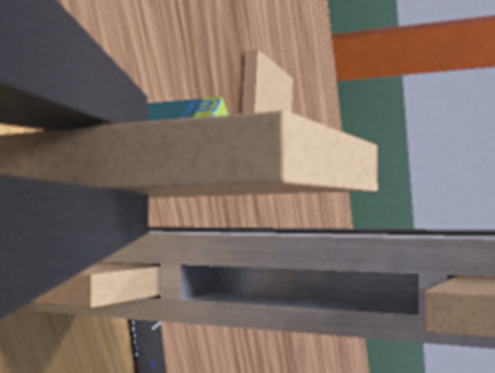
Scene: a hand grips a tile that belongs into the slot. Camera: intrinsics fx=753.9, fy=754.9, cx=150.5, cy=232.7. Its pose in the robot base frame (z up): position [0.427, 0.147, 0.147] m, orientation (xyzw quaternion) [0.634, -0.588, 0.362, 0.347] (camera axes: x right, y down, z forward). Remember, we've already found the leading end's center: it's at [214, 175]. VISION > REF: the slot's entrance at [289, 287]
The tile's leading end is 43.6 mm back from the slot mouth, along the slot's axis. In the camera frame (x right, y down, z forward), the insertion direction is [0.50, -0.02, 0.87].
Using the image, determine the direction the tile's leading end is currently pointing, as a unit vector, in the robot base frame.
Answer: [0.10, -0.99, -0.05]
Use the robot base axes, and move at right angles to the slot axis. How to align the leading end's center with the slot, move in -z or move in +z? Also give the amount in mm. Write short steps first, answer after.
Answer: Move down in the image ≈ 21.8 mm, along [-0.99, -0.09, 0.08]
Move away from the camera ≈ 4.1 mm, along [-0.08, -0.01, -1.00]
z: 21.8 × 0.08 + 4.1 × -1.0 = -2.4 mm
Answer: 2.4 mm -z
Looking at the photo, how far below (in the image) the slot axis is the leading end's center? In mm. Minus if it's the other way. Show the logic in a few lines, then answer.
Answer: Leading end at [214, 175], slot at [289, 287]
Gap along the axis ≈ 43.6 mm
Pushed straight in, it lands at [301, 185]
Its miss has a component of 101.4 px up in the image
Scale that way ≈ 4.65 px/mm
Offset = 101.4 / 4.65 = 21.8 mm
Answer: -21.8
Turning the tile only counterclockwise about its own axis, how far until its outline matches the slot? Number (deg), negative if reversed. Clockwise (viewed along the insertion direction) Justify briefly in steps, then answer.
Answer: Across its leading end, its midline runs from [214, 155] to [215, 196]
Matched to the slot, that would run from [214, 155] to [214, 196]
So it's rolled about 1° counterclockwise
Answer: -1
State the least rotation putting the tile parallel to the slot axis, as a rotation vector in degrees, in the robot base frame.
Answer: [-3, 0, -1]
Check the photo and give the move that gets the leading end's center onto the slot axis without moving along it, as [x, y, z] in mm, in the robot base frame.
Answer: [-22.0, -1.9, -2.3]
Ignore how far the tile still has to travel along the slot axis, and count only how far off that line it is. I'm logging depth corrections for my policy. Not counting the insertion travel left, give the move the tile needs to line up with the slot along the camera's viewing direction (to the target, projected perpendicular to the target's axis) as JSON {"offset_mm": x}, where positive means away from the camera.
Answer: {"offset_mm": 4.1}
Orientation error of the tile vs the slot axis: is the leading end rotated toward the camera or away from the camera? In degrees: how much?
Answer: 3° away
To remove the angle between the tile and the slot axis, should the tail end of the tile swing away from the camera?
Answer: Yes
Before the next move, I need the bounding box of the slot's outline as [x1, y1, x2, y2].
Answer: [180, 264, 418, 315]
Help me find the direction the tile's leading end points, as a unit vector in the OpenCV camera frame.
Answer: [0.45, -0.03, 0.89]
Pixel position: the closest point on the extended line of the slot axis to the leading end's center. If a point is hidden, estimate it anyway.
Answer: [201, 309]
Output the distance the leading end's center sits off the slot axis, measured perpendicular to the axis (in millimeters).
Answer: 22.2
